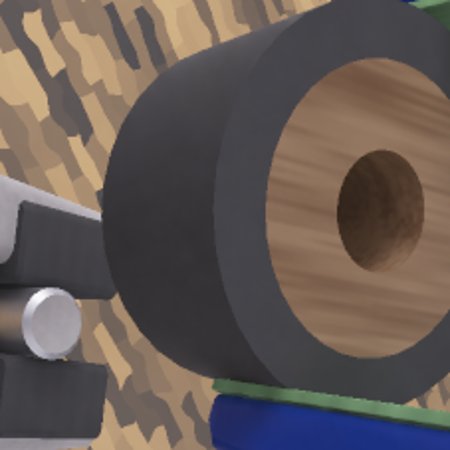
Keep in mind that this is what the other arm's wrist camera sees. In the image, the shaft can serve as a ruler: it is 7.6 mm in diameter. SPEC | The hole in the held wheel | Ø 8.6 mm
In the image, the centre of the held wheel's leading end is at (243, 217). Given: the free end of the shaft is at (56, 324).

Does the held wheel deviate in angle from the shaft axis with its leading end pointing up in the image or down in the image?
up
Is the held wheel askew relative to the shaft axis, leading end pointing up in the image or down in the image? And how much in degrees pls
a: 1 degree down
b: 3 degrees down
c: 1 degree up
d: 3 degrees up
d
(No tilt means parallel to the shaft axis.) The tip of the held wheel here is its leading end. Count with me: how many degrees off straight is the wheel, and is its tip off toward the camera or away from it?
10 degrees, away from the camera.
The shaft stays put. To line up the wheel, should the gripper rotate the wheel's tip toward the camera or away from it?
Rotate the tip 10° toward the camera.
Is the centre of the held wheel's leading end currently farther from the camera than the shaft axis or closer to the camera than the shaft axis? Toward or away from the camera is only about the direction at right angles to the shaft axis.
farther
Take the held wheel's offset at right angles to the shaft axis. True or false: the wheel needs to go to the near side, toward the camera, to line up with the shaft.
True
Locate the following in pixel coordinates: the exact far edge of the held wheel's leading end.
(362, 222)
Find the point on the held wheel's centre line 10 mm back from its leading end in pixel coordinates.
(322, 214)
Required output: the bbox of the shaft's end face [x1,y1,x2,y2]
[31, 294, 80, 353]
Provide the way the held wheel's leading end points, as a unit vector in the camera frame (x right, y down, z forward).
[-0.49, -0.11, 0.86]
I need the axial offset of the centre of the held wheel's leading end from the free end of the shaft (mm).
21
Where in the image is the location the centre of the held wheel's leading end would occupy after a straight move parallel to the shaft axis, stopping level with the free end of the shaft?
(99, 231)
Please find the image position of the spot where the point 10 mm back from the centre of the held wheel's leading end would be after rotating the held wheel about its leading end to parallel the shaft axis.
(338, 209)
